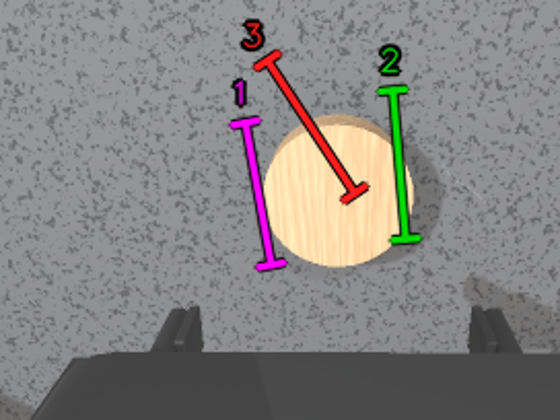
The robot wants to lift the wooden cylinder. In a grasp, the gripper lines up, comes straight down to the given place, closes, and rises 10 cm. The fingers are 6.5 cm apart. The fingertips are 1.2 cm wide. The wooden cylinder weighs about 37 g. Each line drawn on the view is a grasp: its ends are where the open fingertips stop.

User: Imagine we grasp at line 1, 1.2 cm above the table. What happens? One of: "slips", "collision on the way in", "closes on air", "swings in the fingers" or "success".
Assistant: slips
